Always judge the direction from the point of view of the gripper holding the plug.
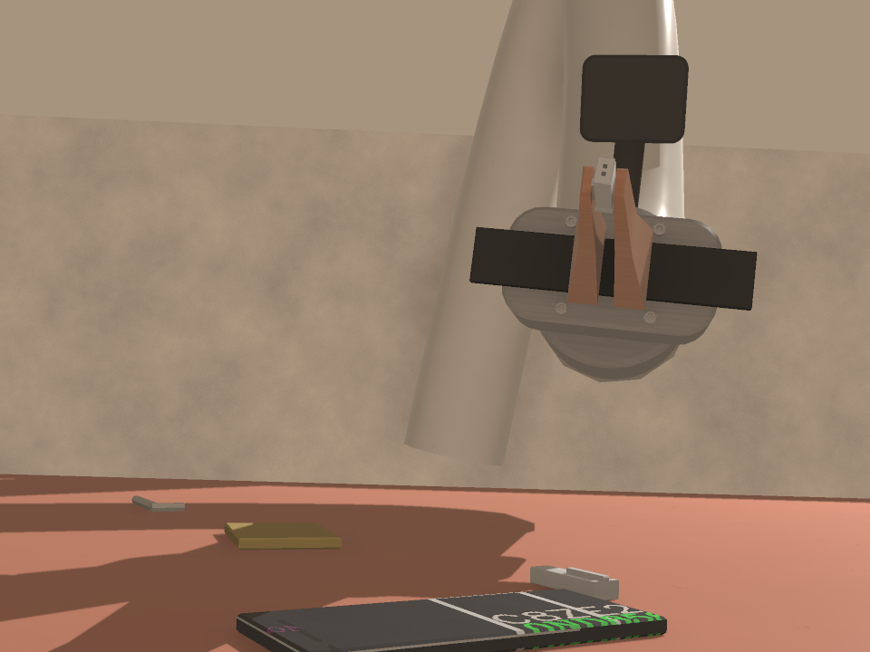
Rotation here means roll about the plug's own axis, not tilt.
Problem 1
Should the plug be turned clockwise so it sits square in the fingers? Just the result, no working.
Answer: Yes
